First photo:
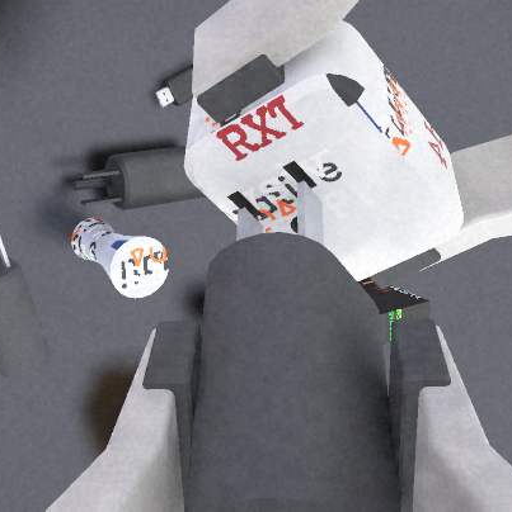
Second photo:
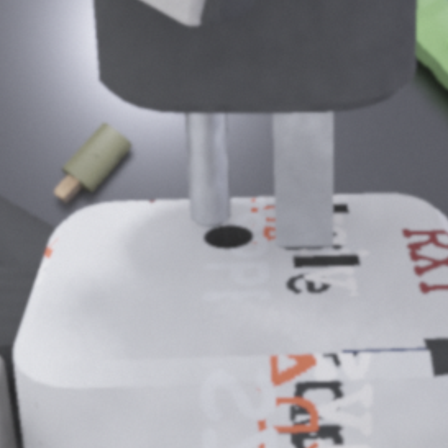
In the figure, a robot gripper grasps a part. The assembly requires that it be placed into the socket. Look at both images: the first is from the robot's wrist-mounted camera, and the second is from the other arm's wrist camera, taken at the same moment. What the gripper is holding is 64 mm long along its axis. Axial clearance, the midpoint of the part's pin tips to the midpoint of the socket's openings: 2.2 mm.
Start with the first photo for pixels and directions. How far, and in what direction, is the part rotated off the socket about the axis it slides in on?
4 degrees clockwise

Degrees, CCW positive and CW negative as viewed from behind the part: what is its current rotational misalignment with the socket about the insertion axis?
-4°

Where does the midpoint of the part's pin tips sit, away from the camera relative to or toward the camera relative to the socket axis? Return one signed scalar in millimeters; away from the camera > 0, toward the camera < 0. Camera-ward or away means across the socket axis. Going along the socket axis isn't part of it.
2

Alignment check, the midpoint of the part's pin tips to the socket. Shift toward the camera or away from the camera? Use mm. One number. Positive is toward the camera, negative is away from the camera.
2

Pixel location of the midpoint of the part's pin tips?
[294, 221]

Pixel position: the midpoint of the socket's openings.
[288, 207]

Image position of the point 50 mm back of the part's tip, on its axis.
[297, 471]

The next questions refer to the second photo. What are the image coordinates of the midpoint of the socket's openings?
[278, 235]

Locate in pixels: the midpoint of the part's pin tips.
[260, 219]

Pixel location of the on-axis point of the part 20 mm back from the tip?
[256, 57]

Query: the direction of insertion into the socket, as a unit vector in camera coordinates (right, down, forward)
[0.03, 0.94, 0.33]

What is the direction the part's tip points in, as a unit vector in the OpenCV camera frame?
[0.03, 0.94, 0.33]

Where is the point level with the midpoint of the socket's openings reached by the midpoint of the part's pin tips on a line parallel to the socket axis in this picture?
[261, 235]

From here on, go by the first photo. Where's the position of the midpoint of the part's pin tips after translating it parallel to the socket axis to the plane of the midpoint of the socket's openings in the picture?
[294, 213]

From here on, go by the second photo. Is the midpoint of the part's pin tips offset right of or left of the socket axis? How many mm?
left, 2 mm

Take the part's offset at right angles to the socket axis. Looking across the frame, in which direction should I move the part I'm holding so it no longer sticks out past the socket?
To the right.
